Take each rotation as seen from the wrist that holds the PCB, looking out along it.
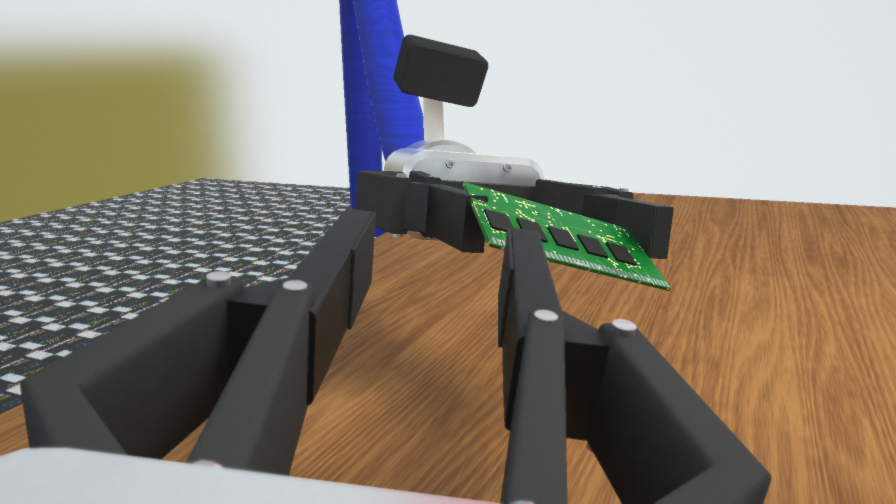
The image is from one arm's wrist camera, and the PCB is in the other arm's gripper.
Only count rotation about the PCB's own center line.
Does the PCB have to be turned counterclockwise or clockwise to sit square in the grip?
clockwise
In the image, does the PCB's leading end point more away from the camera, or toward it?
toward
